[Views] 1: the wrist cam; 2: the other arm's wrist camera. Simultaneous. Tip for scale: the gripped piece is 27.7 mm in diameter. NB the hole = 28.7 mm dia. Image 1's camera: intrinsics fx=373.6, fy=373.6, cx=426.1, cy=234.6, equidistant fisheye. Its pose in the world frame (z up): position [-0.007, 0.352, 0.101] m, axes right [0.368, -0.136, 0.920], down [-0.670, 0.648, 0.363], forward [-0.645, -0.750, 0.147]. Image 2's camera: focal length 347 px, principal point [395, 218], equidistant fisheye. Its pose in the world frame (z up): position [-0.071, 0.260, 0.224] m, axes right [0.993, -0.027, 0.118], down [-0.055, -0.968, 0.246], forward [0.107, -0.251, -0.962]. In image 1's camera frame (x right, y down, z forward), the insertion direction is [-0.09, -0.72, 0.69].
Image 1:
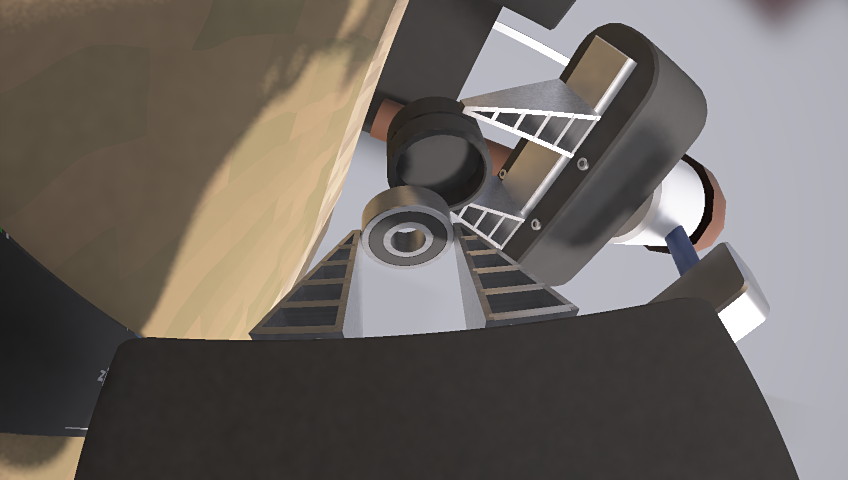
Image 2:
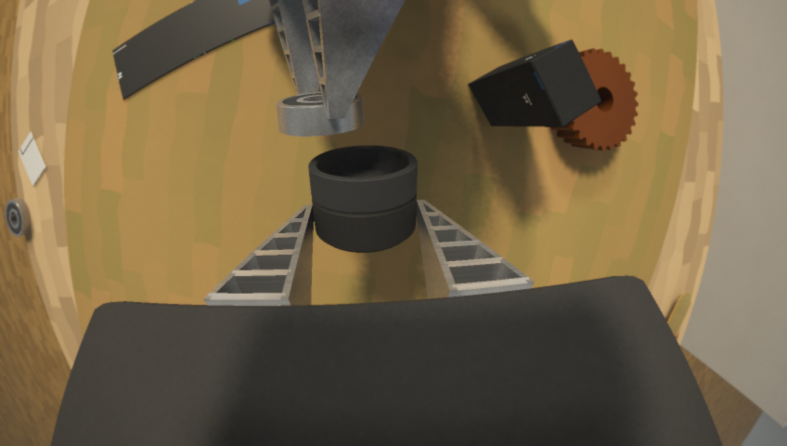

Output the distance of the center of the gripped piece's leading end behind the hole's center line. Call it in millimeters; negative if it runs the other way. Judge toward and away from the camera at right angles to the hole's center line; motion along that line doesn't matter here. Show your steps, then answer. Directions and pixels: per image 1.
Image 1: leading end at [406, 220], hole at [440, 174]
Image 2: leading end at [321, 124], hole at [362, 160]
Let g be the gap along the axis, d the offset away from image 1's camera, and s the offset to the right in image 1
s ≈ -12.5 mm
In image 1 it looks 11.9 mm out along the axis: 0.61 g + 0.79 d + 0.07 s = 11.9
In image 2 it looks 12.1 mm out along the axis: 0.95 g - 0.15 d - 0.28 s = 12.1
Solving: g = 10.3 mm, d = 8.2 mm
=> 8.2
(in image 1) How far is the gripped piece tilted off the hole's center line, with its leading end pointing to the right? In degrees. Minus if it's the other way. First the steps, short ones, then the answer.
Leading end at [406, 220]
10 mm back along its center line: [408, 244]
If it were straight, that would be at [407, 244]
The difference has a component of 0.8 px to the right
At about 3.42 px/mm, that's 0.8 / 3.42 = 0.2 mm
Its back end leans asin(0.2 / 10) = 1° that way, so its leading end points to the left
=> -1
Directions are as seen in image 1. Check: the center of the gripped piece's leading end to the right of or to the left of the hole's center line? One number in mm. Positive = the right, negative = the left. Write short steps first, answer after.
Leading end at [406, 220], hole at [440, 174]
Gap along the axis ≈ 10.4 mm
Pushed straight in, it lands at [404, 199]
Its miss has a component of 38.8 px to the left
Scale that way ≈ 3.09 px/mm
Offset = 38.8 / 3.09 = 12.6 mm
=> -12.6
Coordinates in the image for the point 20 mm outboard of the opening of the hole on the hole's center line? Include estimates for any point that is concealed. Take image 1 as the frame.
[448, 217]
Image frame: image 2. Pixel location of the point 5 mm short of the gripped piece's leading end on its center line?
[320, 109]
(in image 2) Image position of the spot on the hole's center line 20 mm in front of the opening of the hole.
[360, 96]
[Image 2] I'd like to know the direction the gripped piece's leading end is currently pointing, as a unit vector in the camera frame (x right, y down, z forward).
[-0.01, 0.87, 0.49]
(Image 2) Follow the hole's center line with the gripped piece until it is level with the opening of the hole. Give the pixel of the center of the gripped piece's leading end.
[323, 154]
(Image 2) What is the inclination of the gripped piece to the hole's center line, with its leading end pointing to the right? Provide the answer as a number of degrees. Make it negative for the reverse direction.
0
